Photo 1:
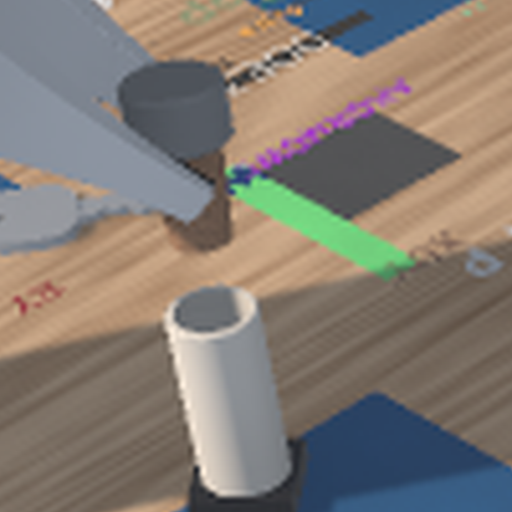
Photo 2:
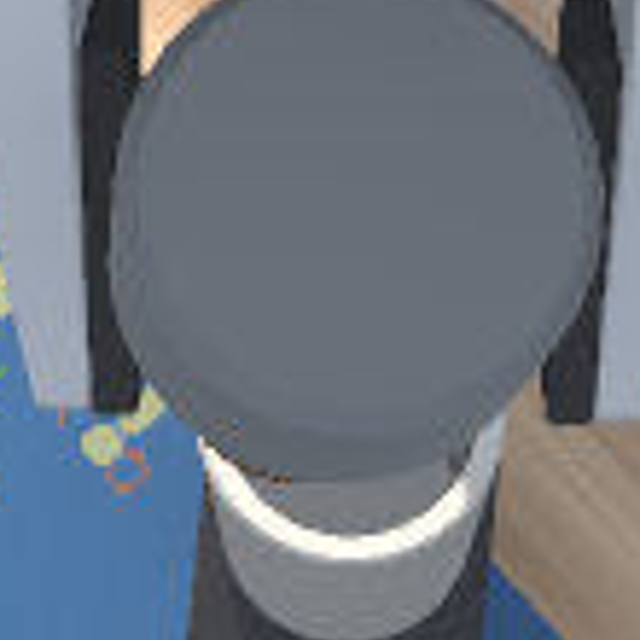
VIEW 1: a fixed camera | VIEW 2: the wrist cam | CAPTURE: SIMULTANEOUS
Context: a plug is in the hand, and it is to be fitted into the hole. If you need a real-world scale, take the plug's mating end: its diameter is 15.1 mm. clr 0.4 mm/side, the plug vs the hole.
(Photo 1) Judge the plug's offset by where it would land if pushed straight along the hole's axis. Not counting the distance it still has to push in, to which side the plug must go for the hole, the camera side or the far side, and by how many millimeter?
To the far side, 3.7 mm.

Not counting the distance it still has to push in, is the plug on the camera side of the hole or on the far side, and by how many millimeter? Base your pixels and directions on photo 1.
On the camera side, 3.7 mm.

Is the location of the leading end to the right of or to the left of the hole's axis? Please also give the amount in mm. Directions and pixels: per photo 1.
right, 1.1 mm

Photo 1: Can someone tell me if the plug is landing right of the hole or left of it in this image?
It's landing right of it.

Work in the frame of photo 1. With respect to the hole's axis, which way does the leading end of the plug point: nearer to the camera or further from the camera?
nearer
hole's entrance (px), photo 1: (211, 310)
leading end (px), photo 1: (201, 239)
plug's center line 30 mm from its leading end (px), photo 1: (174, 103)
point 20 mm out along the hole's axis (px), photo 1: (193, 229)
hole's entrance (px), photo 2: (351, 410)
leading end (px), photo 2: (290, 369)
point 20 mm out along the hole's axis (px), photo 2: (354, 337)
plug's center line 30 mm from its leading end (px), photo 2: (351, 220)
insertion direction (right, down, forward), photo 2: [0.01, 0.10, 1.00]
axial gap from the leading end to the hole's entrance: 19.7 mm
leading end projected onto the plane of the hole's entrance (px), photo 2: (295, 437)
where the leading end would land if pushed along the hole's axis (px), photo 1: (219, 319)
